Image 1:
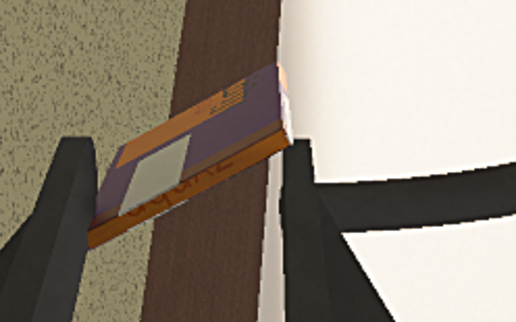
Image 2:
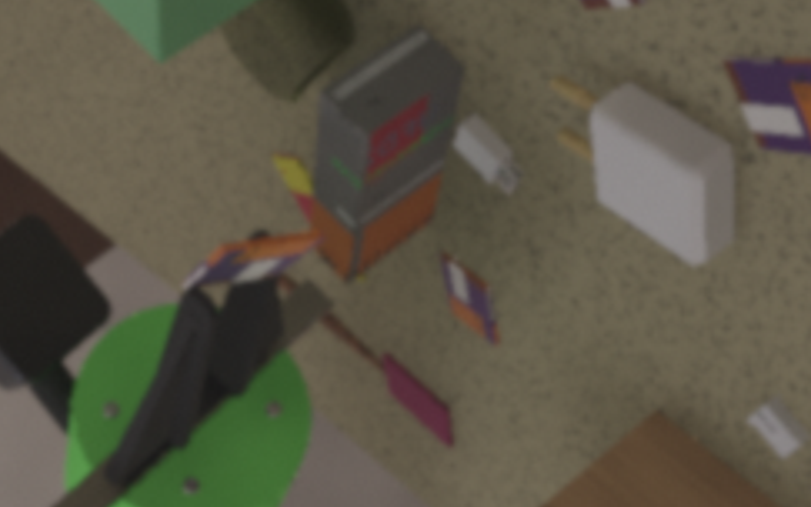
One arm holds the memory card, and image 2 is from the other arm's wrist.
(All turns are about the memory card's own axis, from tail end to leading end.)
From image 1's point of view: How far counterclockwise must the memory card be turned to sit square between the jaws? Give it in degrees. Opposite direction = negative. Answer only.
-29

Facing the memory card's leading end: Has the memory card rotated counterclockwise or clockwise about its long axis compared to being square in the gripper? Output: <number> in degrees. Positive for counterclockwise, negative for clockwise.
-29

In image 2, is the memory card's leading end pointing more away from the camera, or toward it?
Toward

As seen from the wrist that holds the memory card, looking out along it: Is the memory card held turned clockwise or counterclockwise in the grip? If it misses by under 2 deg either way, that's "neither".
Counterclockwise
